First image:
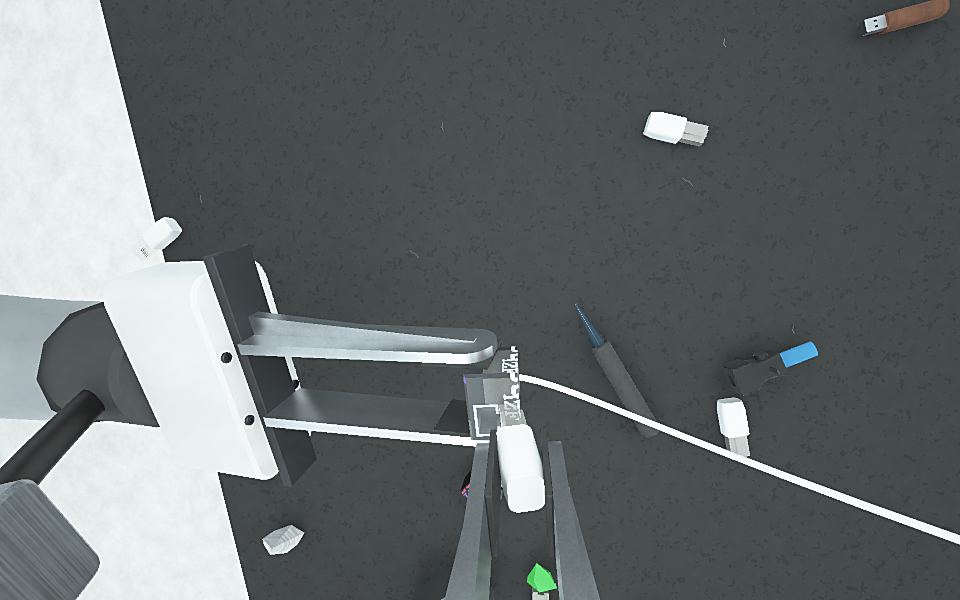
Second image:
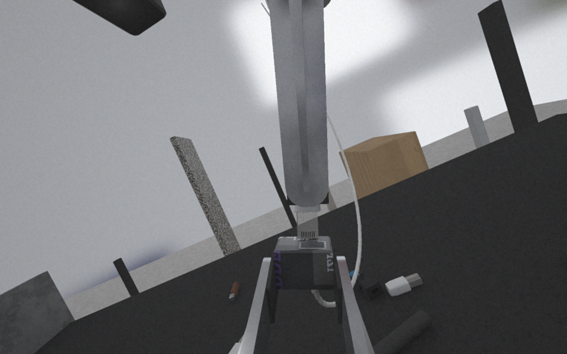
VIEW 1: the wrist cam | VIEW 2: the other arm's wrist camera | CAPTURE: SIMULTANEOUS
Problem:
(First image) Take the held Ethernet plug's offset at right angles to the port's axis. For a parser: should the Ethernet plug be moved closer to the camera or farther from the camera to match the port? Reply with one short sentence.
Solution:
It should be moved farther from the camera.
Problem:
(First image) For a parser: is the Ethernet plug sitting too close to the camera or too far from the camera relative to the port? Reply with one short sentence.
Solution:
It is too close to the camera.
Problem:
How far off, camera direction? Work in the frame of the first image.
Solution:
3 mm too close to the camera.
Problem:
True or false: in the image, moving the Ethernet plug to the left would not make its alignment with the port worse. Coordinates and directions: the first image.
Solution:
True
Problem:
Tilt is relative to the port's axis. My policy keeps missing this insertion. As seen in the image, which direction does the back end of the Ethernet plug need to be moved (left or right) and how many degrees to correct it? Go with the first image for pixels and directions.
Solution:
Left, 9 degrees
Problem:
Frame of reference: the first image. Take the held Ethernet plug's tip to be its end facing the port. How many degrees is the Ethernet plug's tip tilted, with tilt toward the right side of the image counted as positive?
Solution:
-9°
